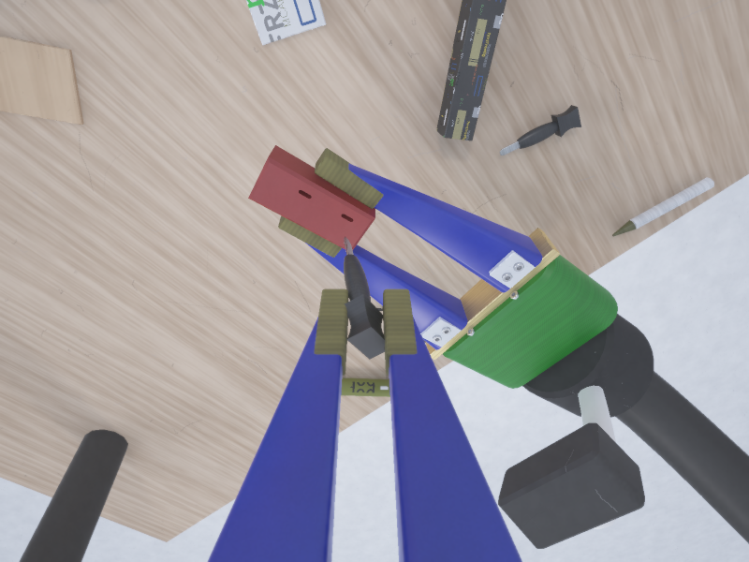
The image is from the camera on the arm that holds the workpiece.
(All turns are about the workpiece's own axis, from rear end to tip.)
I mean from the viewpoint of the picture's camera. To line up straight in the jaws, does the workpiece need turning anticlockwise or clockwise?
Clockwise

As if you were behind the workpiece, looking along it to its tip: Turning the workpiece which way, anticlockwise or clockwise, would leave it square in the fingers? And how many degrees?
30° clockwise

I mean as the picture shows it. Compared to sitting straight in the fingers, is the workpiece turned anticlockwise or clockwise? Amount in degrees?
30° anticlockwise

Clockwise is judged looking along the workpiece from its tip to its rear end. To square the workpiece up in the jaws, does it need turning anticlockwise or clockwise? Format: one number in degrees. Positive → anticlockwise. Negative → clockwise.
+30
